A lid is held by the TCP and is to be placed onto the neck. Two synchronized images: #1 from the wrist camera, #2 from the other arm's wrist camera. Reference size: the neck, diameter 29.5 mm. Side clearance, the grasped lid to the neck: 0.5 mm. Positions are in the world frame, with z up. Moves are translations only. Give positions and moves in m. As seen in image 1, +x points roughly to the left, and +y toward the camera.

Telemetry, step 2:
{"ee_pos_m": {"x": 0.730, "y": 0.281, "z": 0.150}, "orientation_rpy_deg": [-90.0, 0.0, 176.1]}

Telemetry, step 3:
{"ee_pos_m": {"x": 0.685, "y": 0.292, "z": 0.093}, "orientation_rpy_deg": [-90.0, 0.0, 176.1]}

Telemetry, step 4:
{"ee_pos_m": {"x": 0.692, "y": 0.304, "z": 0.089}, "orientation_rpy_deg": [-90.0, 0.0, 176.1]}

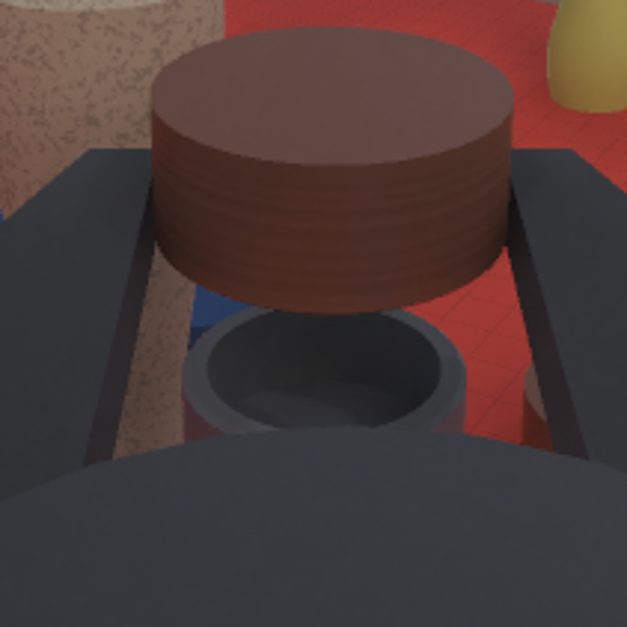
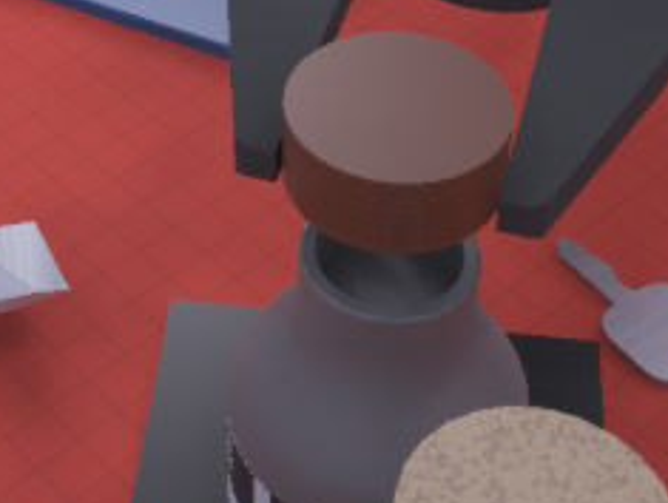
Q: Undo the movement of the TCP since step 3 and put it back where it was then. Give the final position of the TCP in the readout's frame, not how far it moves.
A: {"x": 0.685, "y": 0.292, "z": 0.093}

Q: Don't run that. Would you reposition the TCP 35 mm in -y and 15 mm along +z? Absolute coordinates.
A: {"x": 0.692, "y": 0.269, "z": 0.104}
